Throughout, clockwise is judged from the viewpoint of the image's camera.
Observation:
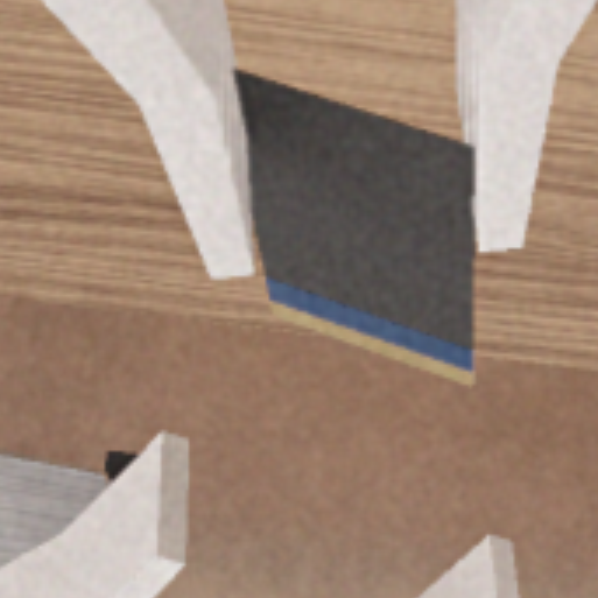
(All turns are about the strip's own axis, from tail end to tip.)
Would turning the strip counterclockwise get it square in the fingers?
yes
